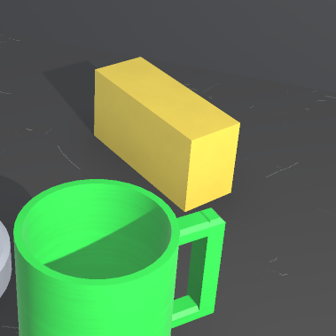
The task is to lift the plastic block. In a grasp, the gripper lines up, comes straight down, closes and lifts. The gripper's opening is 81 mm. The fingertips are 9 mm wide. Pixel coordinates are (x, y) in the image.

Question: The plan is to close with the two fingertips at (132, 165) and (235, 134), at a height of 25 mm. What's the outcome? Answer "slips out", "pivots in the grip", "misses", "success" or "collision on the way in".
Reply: success
